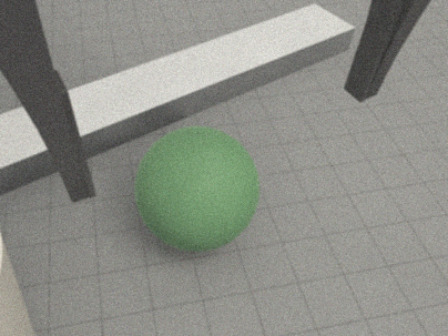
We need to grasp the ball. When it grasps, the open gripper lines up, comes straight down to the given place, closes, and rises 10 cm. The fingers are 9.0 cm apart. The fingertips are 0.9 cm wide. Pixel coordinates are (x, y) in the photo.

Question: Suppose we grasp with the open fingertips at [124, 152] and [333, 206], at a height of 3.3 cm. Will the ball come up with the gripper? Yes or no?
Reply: Yes
